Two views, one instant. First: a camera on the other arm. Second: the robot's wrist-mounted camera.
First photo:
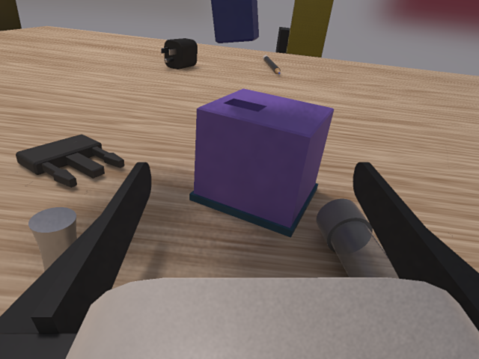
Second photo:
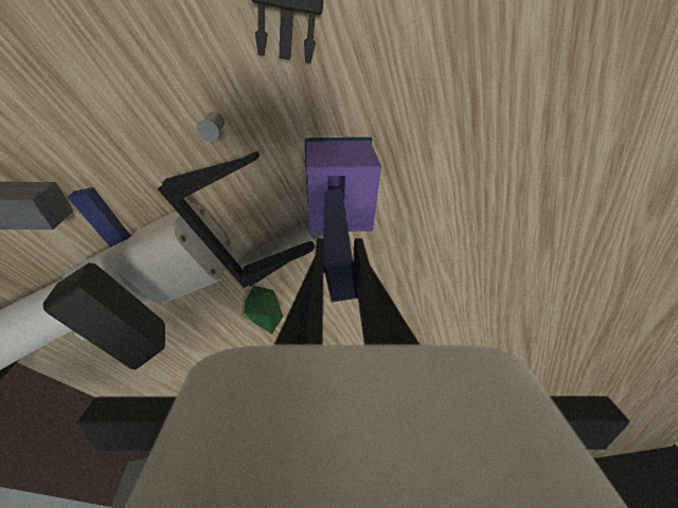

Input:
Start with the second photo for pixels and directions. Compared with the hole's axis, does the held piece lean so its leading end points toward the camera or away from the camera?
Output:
Away
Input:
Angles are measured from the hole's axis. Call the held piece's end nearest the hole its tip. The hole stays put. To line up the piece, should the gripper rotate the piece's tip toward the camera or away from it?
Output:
Rotate the tip 11° toward the camera.
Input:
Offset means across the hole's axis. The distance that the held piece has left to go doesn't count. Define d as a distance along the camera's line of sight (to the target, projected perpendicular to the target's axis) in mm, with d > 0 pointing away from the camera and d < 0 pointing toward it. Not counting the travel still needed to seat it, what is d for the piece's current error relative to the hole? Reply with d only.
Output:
-6
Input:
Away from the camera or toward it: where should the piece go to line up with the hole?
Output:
Away from it
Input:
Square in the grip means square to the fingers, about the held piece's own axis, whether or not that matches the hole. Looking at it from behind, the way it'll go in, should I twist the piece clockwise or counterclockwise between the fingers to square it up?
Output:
clockwise
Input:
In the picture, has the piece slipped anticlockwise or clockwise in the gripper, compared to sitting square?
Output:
anticlockwise
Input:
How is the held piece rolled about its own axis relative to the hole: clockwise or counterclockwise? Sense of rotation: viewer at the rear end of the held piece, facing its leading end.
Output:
Counterclockwise
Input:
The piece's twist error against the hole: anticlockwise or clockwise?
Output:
The twist error is anticlockwise.
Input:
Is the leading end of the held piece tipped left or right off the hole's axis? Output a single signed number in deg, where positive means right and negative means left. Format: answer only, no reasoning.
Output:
1
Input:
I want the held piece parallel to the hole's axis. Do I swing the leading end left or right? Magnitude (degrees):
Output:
Left, 1°
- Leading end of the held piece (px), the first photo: (237, 41)
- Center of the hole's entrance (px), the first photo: (245, 104)
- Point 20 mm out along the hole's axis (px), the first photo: (250, 59)
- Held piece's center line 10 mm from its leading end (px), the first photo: (235, 14)
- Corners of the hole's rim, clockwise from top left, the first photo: (222, 103), (233, 98), (267, 106), (258, 111)
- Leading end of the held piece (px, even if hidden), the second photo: (335, 202)
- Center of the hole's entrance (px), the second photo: (336, 188)
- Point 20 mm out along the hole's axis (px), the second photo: (338, 204)
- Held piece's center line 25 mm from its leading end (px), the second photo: (336, 220)
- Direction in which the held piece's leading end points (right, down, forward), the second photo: [0.00, -0.51, 0.86]
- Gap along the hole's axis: 27 mm
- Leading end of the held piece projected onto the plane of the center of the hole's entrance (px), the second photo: (332, 180)
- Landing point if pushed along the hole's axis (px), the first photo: (232, 103)
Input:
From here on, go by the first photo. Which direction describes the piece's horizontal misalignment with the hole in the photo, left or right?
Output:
Left
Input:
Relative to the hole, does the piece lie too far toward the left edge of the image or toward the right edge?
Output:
It lies too far toward the left edge.
